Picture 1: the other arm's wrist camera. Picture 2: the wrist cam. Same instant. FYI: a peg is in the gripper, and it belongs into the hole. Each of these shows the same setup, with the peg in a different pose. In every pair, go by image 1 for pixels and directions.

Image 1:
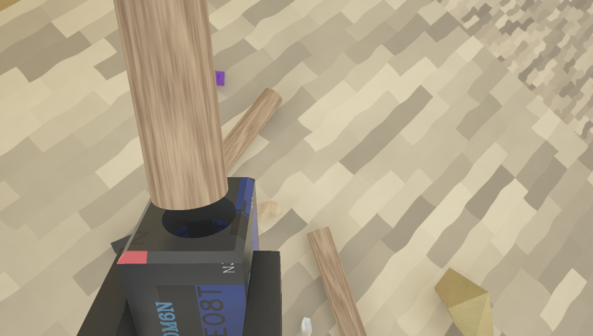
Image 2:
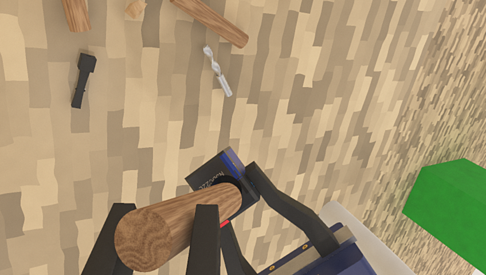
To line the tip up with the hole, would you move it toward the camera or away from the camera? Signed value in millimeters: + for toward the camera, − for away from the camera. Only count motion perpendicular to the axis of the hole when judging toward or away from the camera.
-2.9
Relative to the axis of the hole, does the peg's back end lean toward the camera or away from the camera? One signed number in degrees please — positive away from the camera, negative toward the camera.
9

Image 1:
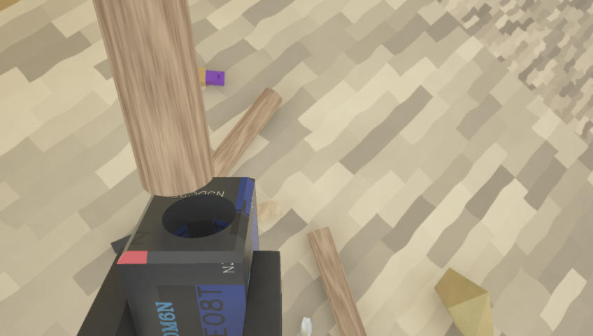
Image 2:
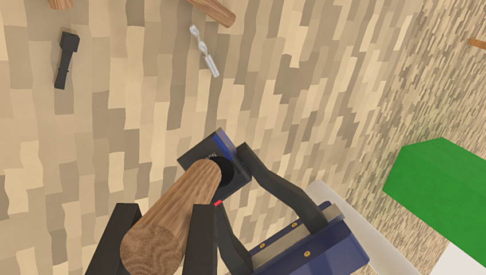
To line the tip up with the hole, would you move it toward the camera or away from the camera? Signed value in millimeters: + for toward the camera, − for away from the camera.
6.1

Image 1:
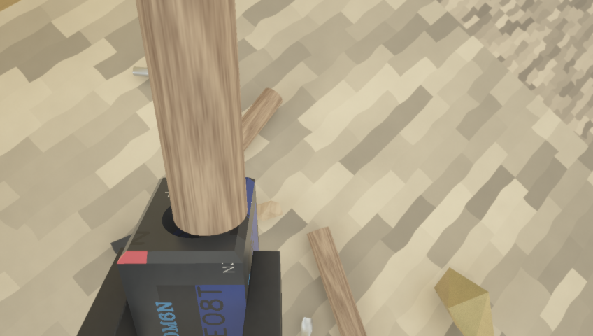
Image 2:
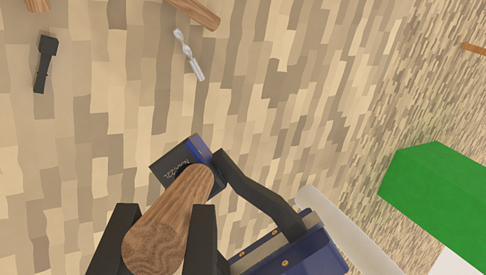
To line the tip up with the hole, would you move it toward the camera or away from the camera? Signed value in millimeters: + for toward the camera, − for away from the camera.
-3.5
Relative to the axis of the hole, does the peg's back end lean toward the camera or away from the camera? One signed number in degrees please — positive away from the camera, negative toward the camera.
-1

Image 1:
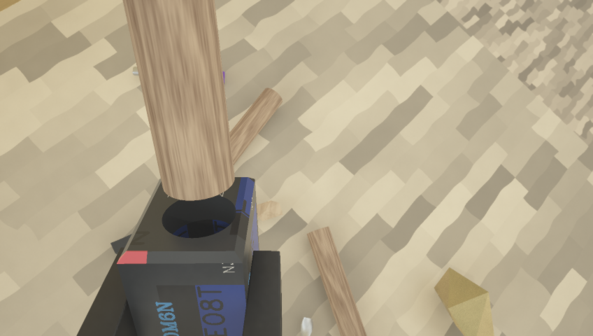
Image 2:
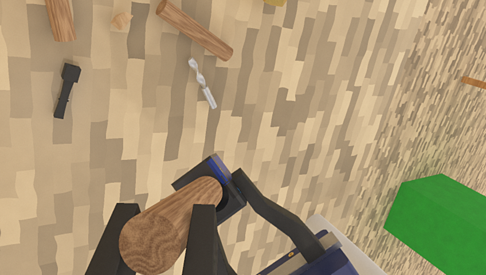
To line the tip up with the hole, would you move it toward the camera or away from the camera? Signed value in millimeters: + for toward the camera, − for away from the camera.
5.1
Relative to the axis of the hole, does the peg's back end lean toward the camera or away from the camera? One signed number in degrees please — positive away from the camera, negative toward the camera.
2
